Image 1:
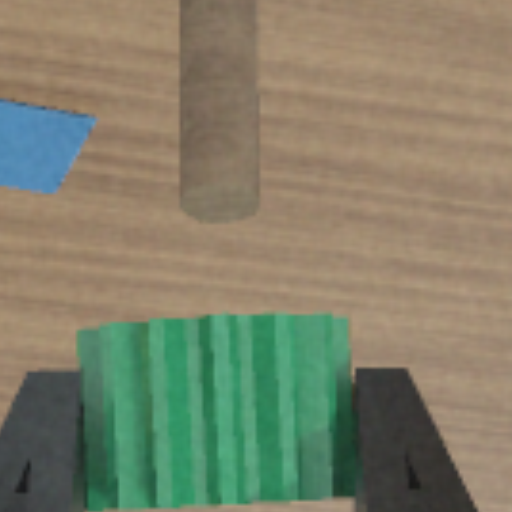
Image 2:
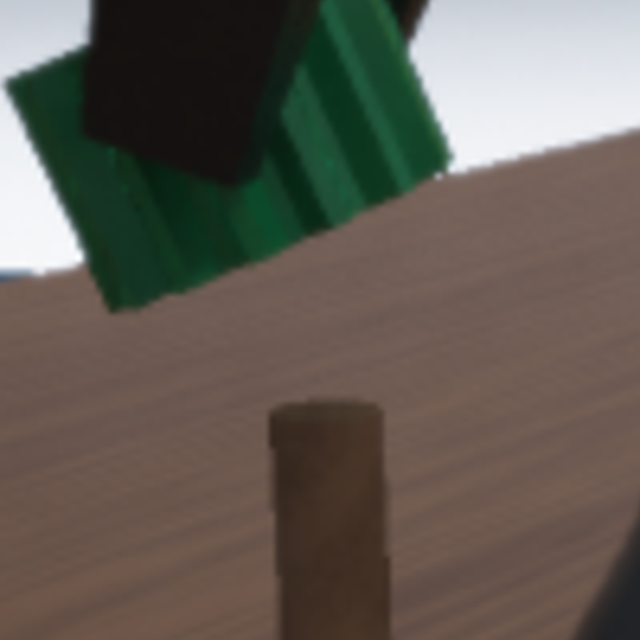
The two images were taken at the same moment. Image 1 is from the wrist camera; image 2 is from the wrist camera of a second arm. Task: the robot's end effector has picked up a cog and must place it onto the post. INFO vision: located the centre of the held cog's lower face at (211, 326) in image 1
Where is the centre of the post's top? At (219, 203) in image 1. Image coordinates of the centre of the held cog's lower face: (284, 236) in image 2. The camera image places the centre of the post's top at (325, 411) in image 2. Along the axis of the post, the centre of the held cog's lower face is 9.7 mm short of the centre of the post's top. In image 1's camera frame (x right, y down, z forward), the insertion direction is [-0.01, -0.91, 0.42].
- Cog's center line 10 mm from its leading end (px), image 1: (218, 455)
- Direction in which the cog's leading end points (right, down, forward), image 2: [0.39, 0.89, 0.24]
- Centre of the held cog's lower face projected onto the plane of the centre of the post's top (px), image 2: (292, 407)
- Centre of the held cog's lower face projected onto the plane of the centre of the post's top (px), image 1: (211, 217)
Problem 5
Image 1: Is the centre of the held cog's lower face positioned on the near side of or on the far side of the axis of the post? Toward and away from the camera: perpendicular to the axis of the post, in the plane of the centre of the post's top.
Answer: Far side
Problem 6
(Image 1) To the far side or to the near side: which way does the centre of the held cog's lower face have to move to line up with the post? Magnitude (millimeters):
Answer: Near side, 2.1 mm
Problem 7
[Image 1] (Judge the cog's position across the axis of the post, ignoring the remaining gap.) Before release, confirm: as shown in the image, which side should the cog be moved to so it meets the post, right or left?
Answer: Right
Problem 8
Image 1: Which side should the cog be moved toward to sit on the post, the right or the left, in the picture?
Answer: right
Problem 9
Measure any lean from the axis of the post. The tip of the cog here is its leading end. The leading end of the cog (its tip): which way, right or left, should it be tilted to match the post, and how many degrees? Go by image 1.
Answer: Right, 3°
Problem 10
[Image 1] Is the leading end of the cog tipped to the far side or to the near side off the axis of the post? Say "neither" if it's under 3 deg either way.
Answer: Near side
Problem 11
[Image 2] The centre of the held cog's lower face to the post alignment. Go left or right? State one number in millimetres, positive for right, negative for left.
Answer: +1.9
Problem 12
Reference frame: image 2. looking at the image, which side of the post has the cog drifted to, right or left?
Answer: left
